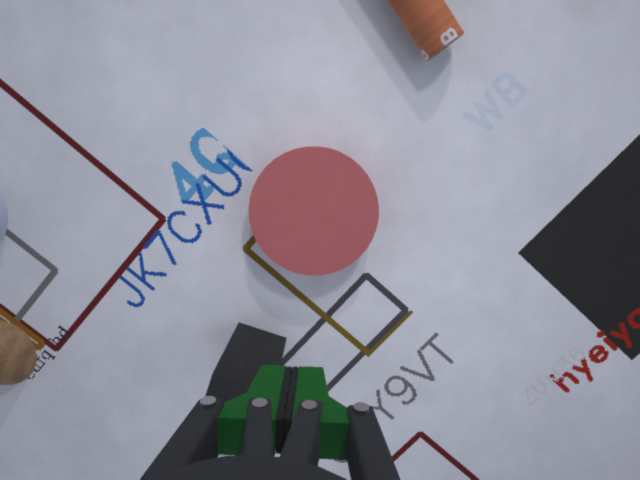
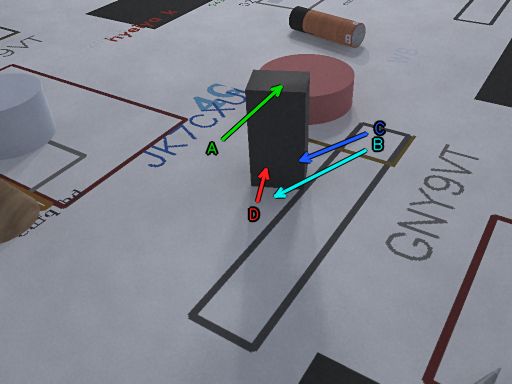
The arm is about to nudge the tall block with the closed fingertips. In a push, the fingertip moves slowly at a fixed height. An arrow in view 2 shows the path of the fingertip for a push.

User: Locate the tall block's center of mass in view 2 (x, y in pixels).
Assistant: [279, 131]

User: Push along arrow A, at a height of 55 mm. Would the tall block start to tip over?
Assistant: Yes.
